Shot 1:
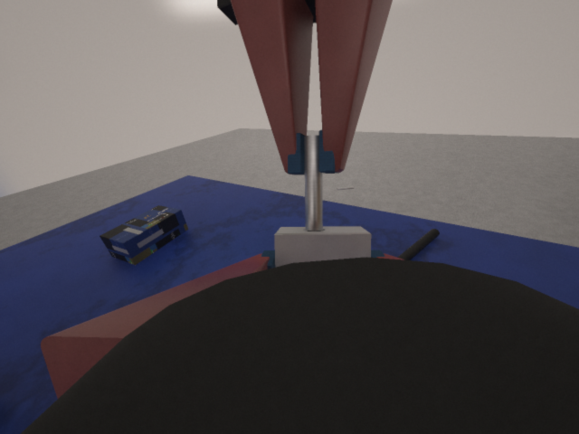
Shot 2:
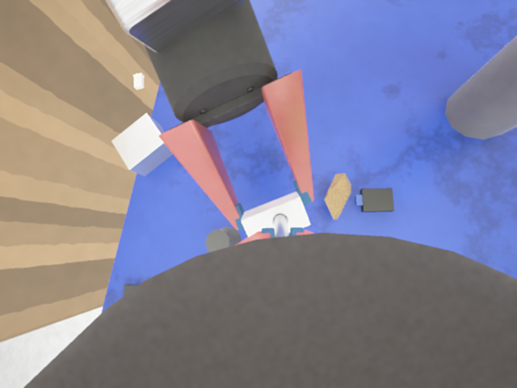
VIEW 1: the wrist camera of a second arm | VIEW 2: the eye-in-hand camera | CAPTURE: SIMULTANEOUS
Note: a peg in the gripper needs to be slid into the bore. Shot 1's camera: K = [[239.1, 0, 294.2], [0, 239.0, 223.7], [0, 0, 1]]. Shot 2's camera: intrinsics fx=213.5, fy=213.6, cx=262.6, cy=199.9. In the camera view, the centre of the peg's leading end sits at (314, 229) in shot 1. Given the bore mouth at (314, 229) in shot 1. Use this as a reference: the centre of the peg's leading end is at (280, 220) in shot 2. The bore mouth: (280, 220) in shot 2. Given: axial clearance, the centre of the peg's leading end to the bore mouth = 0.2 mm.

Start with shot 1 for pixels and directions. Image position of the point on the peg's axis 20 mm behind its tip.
(313, 186)
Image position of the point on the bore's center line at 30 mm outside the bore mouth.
(313, 165)
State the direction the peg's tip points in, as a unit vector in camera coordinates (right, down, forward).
[0.02, 0.99, 0.13]
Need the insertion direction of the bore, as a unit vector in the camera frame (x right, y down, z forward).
[0.02, 0.99, 0.13]
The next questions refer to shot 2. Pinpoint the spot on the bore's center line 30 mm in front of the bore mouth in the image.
(282, 238)
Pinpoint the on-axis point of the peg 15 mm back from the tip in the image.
(281, 228)
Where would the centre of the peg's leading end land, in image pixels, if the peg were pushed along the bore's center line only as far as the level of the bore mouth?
(280, 220)
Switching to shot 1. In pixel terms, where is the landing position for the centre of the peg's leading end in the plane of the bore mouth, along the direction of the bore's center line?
(314, 229)
